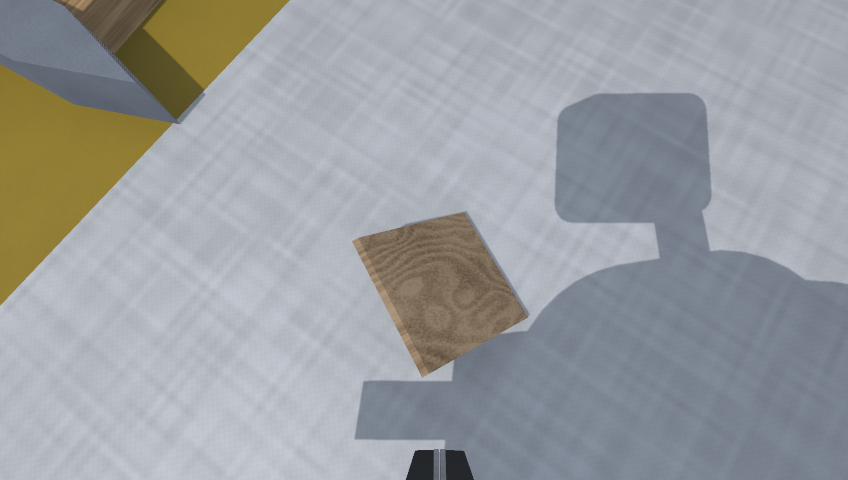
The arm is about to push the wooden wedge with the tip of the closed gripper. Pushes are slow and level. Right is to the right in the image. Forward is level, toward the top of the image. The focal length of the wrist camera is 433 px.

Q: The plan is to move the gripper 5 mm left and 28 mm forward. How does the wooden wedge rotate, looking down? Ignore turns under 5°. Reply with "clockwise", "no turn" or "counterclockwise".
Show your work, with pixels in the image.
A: The push goes from (439, 456) to (420, 351).
In the image, it goes mostly up.
The center of mass is at (431, 293).
The push's line passes left of the center of mass.
Pushing up, left of the center of mass, turns it clockwise.
Answer: clockwise

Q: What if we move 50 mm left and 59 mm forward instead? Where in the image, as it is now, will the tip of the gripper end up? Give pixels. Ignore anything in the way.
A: (277, 247)

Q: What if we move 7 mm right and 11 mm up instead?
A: (466, 465)

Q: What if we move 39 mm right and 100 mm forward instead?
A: (552, 128)

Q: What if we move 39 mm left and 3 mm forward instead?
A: (296, 445)

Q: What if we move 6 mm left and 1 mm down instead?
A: (417, 456)
